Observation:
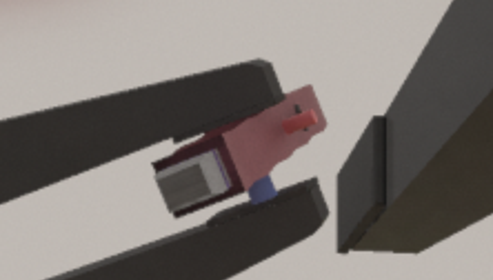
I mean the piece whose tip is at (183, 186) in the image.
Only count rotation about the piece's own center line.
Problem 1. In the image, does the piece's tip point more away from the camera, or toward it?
toward

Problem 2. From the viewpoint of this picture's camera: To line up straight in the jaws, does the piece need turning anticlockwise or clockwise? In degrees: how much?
clockwise, 1°
